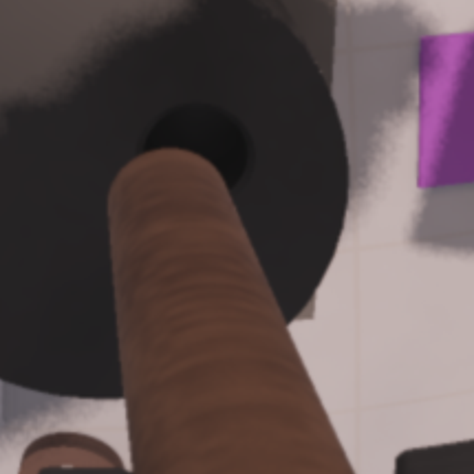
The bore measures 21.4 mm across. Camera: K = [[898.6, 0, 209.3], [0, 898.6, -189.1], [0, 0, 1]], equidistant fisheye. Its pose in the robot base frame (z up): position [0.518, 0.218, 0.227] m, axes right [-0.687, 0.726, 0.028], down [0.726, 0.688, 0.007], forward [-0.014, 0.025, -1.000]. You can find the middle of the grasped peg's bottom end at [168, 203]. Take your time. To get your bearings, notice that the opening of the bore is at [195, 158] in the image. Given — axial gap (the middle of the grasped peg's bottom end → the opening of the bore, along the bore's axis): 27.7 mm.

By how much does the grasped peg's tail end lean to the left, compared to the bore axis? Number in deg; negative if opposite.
-6.1
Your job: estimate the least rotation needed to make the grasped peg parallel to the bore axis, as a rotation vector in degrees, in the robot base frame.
[3, 6, 0]
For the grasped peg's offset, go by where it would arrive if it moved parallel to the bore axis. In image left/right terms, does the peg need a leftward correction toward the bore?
No
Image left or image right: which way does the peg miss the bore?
Image left
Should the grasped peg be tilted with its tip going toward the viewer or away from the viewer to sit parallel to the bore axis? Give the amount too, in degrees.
2.8° toward
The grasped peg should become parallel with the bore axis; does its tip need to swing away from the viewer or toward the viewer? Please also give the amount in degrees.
2.8° toward
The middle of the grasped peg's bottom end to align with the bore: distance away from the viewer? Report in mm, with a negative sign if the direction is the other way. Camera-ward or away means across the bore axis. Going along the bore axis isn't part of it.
3
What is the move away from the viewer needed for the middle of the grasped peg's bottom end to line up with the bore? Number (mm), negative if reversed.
3
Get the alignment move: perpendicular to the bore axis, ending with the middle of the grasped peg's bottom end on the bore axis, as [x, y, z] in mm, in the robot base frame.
[-1.5, 5.6, 0.0]
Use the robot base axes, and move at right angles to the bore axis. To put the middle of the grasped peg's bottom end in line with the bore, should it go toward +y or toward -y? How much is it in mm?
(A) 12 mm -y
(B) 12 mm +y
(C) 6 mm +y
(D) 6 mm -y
C
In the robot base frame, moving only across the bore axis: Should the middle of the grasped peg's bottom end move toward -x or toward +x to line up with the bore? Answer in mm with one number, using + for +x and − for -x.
-2
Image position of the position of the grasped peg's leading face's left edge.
[107, 205]
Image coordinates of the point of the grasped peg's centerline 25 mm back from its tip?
[183, 266]
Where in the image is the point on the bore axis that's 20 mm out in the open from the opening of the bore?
[196, 199]
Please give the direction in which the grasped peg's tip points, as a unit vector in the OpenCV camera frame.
[-0.13, 0.04, 0.99]
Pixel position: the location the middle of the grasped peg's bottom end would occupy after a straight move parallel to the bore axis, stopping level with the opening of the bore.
[170, 146]
